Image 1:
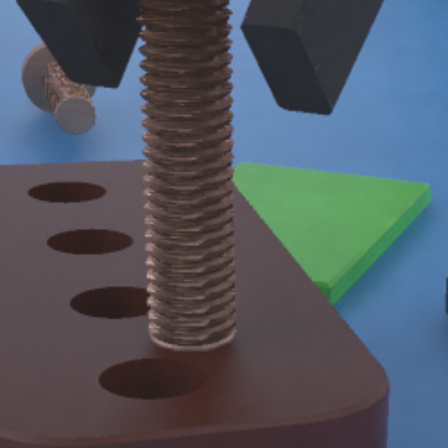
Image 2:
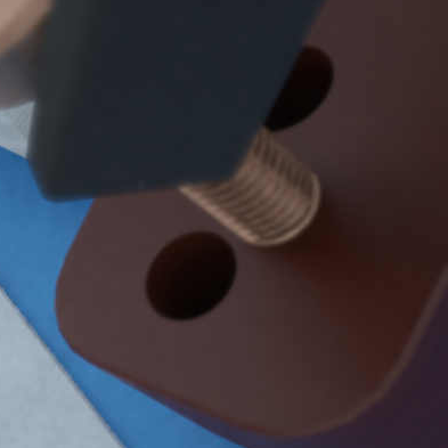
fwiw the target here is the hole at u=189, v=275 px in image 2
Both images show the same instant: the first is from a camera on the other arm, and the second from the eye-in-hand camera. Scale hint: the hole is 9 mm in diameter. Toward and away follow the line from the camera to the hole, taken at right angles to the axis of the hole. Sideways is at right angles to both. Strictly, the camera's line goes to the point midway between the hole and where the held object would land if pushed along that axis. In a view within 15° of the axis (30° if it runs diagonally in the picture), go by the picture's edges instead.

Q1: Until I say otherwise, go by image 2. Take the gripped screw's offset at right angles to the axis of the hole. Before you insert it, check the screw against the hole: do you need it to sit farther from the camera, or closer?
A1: Farther
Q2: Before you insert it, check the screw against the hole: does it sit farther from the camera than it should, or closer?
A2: Closer
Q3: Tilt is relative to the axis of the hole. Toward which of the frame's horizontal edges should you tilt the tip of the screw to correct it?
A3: Toward the bottom edge
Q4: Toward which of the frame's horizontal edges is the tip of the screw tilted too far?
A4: Toward the top edge
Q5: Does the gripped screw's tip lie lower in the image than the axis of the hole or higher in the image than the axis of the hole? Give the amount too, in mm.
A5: higher, 9.4 mm
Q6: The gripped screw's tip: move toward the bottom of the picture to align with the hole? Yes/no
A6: yes
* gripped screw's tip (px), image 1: [192, 336]
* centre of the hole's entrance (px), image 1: [152, 378]
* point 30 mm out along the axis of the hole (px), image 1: [149, 28]
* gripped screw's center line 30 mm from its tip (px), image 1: [185, 9]
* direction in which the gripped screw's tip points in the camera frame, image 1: [-0.05, 0.93, 0.36]
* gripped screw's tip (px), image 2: [275, 205]
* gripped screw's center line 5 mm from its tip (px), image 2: [248, 181]
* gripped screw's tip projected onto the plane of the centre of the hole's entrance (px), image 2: [277, 207]
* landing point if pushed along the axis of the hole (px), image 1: [192, 339]
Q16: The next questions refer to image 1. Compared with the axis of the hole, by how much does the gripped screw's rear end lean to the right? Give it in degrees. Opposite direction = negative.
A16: -1
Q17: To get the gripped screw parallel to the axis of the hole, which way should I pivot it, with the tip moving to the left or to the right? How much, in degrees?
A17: left, 1°
